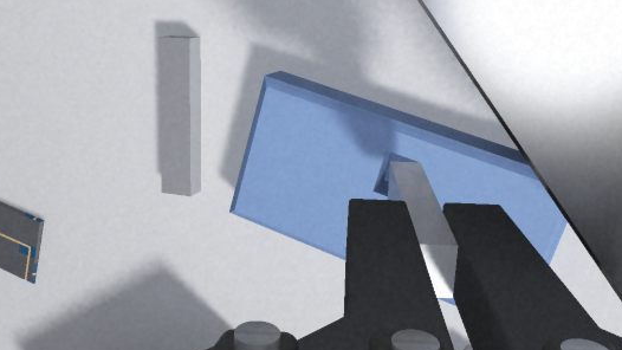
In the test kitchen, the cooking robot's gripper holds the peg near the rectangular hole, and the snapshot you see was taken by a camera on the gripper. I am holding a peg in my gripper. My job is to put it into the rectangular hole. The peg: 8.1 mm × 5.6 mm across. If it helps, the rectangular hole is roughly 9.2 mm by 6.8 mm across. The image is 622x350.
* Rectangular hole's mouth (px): (395, 176)
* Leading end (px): (403, 182)
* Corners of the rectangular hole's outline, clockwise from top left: (386, 150), (418, 161), (404, 202), (372, 191)
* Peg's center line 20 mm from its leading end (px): (417, 222)
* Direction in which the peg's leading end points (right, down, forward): [0.09, -0.29, 0.95]
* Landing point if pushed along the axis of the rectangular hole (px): (413, 170)
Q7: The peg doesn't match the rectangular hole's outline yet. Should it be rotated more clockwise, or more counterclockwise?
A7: It should be rotated more clockwise.
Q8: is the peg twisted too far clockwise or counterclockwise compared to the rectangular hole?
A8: counterclockwise
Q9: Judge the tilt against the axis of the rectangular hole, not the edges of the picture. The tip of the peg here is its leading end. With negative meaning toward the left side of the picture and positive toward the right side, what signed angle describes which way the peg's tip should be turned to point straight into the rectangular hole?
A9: +18°
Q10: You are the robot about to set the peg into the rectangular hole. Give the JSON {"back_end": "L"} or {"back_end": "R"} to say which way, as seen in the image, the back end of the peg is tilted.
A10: {"back_end": "R"}
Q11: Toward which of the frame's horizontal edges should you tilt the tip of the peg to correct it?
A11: Toward the bottom edge
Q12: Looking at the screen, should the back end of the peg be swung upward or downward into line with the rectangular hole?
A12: upward
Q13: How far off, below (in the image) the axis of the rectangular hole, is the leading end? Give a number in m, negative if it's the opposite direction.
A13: -0.0017
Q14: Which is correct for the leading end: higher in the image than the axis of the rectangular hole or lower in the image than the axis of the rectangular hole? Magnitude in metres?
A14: 0.0017 m higher
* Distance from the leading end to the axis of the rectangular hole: 0.0040 m
